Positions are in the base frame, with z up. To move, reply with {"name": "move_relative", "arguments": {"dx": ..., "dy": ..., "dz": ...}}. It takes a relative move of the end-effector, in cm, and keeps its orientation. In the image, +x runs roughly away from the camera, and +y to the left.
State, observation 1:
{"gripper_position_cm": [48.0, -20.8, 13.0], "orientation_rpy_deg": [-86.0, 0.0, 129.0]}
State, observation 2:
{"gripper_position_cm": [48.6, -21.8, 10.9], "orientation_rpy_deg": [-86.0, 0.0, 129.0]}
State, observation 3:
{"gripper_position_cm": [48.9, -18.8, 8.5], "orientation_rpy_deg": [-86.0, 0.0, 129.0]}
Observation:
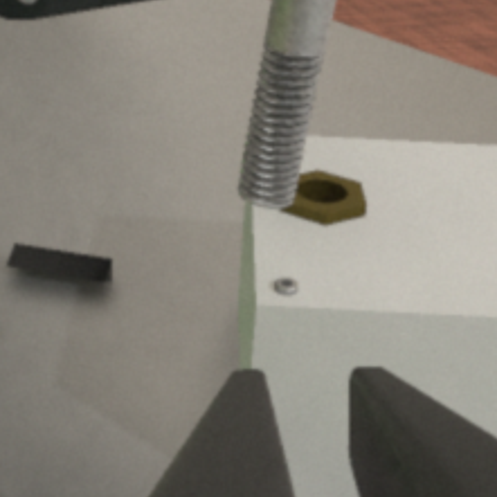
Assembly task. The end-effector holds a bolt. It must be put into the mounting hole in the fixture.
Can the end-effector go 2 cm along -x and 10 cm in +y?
{"name": "move_relative", "arguments": {"dx": -2.0, "dy": 10.0, "dz": 0.0}}
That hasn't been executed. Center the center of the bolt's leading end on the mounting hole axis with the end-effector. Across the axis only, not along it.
{"name": "move_relative", "arguments": {"dx": 3.8, "dy": -1.5, "dz": 0.0}}
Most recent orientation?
[-86.0, 0.0, 129.0]
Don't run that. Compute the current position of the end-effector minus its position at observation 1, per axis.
[0.9, 2.0, -4.5]
